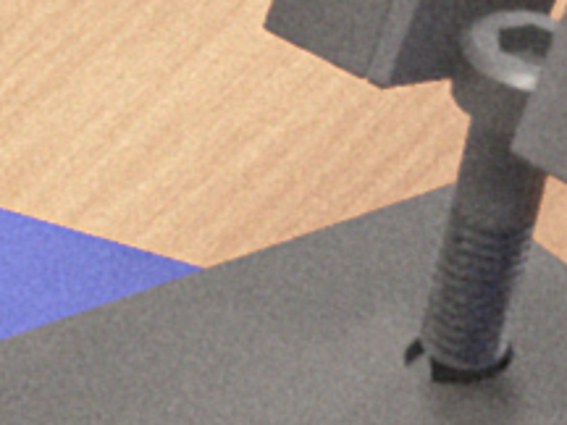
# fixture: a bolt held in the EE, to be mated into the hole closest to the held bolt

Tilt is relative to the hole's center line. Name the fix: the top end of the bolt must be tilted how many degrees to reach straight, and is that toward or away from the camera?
3.8 degrees away from the camera
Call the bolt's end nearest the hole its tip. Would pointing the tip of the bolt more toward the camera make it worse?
No
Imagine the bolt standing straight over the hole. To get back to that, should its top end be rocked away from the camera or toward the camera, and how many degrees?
Away from the camera, 3.8 degrees.
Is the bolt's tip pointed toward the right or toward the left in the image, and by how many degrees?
Toward the left, 13.3°
